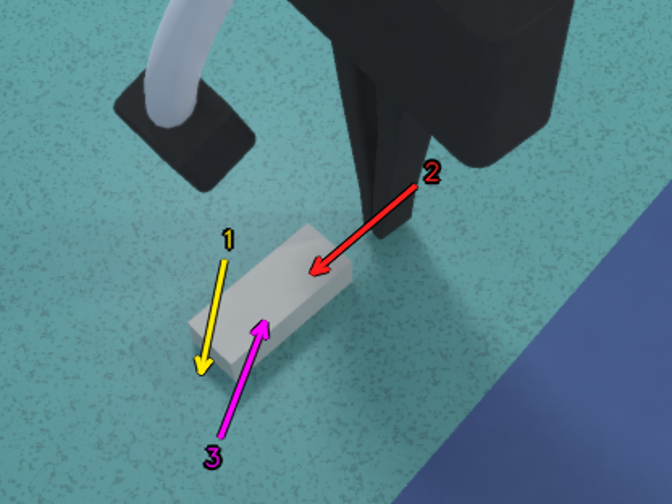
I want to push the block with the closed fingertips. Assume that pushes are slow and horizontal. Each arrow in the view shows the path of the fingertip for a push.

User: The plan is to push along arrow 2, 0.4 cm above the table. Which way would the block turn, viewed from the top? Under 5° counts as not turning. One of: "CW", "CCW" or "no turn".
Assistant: no turn
